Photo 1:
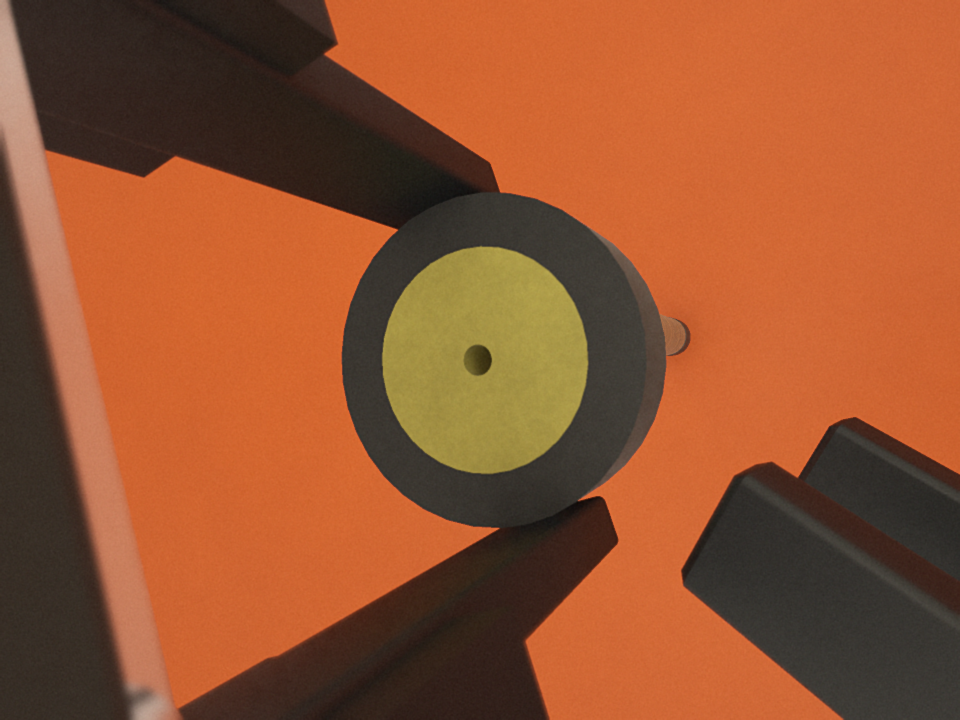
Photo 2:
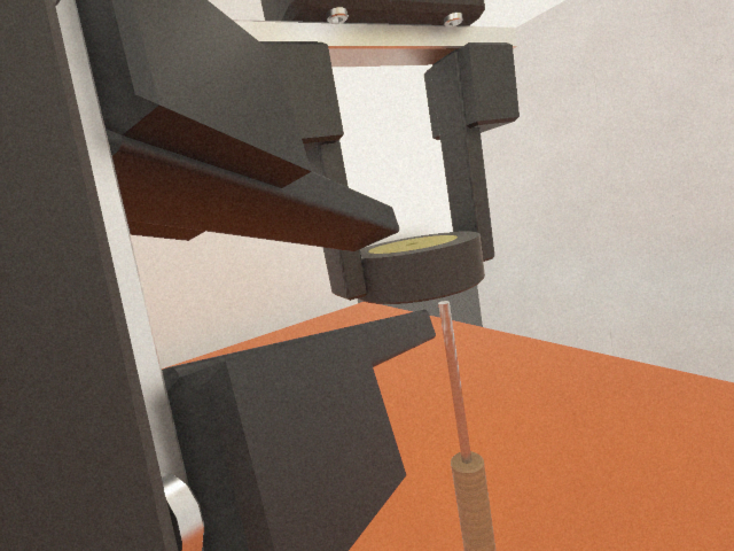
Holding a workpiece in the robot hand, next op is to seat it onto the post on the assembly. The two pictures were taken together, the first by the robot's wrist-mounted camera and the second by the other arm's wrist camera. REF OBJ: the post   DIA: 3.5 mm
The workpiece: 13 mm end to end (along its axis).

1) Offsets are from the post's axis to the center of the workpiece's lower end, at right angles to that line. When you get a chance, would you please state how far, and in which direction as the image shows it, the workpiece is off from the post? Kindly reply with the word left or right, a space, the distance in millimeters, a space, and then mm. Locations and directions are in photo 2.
left 6.8 mm

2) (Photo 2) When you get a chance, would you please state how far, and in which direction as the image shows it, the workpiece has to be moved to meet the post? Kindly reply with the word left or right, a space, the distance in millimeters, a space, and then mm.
right 6.8 mm

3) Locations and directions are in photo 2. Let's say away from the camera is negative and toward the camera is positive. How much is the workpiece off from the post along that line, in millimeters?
+2.1 mm

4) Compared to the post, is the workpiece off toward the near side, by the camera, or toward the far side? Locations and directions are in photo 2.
Toward the near side, 2.1 mm.

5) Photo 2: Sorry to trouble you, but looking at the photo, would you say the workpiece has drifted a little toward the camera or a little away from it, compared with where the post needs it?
toward
